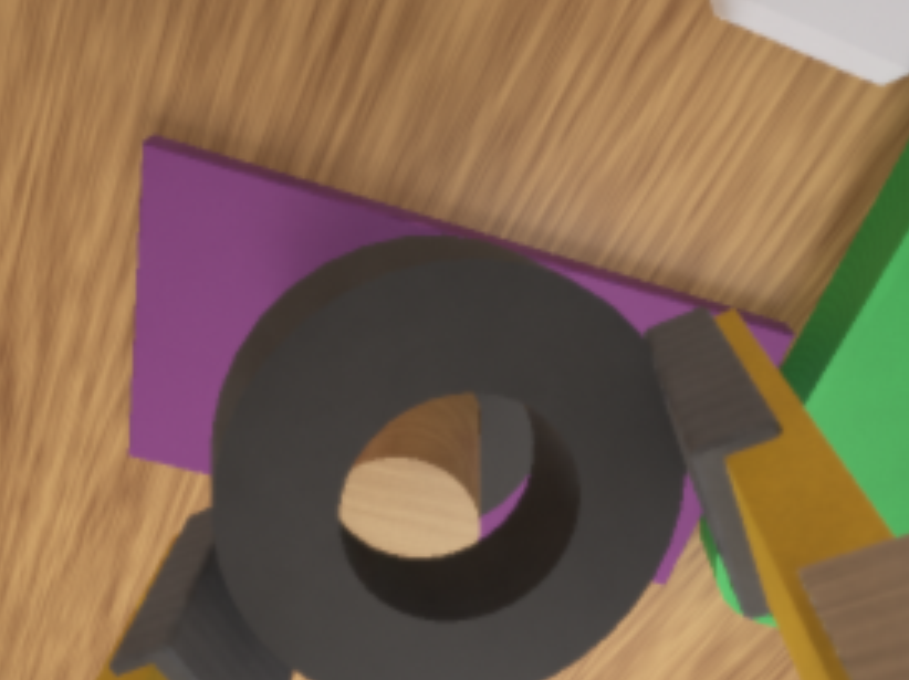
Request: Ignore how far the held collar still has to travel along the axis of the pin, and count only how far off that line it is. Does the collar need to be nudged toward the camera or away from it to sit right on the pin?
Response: Away from it
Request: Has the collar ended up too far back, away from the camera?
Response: No
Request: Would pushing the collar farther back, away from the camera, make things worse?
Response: No
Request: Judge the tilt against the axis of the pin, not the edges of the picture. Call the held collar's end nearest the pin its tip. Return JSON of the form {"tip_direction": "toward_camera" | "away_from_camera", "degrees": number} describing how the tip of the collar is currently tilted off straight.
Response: {"tip_direction": "away_from_camera", "degrees": 9}
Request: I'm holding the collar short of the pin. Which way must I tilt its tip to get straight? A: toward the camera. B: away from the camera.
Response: A
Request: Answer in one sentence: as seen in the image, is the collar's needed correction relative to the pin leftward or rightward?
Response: Its needed correction is leftward.
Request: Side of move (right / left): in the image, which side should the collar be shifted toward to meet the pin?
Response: Left
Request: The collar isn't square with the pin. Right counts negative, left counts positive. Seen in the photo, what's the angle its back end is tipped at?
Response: -14°
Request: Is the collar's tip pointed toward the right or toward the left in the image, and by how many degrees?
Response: Toward the left, 14°
